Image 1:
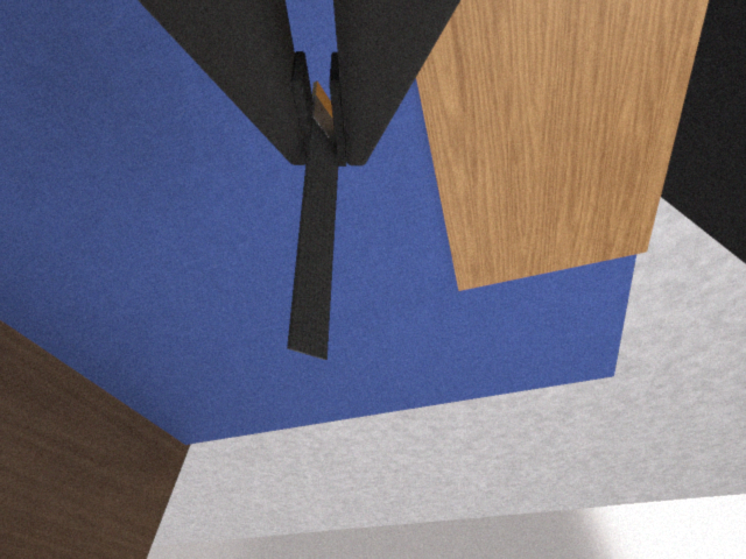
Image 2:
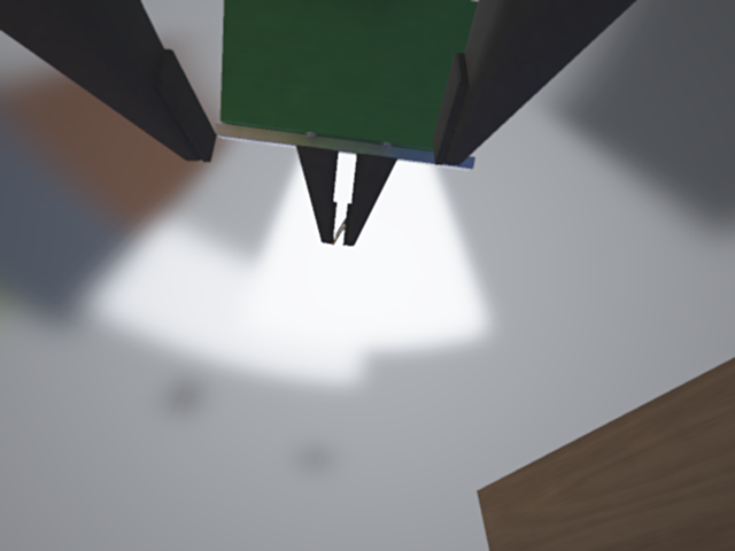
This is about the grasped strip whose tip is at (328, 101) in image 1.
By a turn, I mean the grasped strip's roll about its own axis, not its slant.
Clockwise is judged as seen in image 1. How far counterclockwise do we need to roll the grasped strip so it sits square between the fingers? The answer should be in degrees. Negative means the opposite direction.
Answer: -25

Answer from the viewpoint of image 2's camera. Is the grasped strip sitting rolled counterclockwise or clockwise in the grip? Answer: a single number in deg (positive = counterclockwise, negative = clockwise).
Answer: -25

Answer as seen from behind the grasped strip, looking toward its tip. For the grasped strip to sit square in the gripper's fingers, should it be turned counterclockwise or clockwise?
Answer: clockwise

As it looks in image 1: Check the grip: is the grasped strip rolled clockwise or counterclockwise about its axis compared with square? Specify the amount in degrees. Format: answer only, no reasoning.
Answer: 25 degrees counterclockwise
